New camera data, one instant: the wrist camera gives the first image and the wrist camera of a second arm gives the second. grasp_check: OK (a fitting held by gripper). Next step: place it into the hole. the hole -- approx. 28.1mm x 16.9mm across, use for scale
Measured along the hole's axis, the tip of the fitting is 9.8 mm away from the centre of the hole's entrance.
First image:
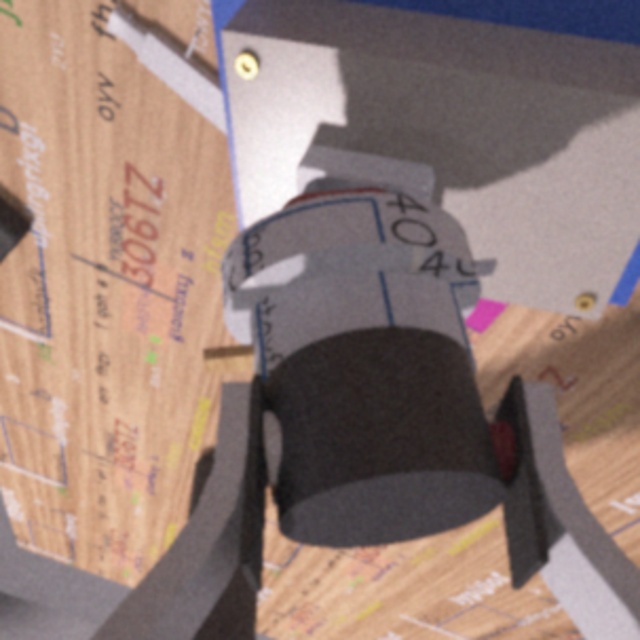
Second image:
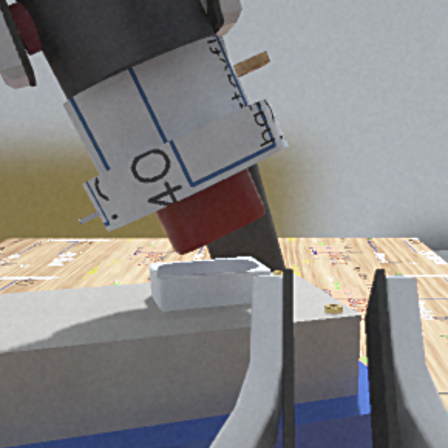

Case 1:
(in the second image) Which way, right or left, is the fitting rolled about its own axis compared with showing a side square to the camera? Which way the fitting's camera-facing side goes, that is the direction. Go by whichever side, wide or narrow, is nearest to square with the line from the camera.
Right
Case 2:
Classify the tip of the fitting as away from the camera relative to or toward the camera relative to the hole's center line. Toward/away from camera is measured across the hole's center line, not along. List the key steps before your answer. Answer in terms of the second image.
The second image: tip at (221, 233), hole at (208, 266)
The first image: tip at (337, 217), hole at (359, 215)
Let g be the gap along the axis, d the offset away from the second image's camera, and s the offset to the right in the second image
s ≈ 3.9 mm
In the second image it looks 8.6 mm out along the axis: 0.98 g + 0.21 d = 8.6
In the first image it looks 2.2 mm out along the axis: 0.59 g + 0.81 d + 0.05 s = 2.2
Solving: g = 9.8 mm, d = -4.6 mm
=> Toward
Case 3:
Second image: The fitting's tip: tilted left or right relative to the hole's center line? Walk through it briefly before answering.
Tip at (221, 233)
50 mm back along its center line: (130, 43)
If it were straight, that would be at (212, 24)
The difference has a component of 84.0 px left
At about 4.2 px/mm, that's 84.0 / 4.2 = 20.0 mm
Its tail end leans asin(20.0 / 50) = 24° that way, so its tip points right
=> Right
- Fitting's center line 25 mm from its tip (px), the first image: (354, 306)
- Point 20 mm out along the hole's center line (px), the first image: (337, 269)
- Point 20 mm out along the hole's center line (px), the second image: (205, 193)
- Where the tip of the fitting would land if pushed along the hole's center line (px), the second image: (222, 269)
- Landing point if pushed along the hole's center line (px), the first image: (348, 192)
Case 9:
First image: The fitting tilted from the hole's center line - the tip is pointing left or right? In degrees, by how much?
Left, 24°
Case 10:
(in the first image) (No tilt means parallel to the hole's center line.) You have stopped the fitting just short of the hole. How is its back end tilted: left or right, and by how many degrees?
Right, 24°
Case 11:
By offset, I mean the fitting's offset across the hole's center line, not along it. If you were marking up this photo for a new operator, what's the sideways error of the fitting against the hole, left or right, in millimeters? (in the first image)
Left, 4.2 mm
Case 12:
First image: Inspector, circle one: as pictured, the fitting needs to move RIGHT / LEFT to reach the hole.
Right
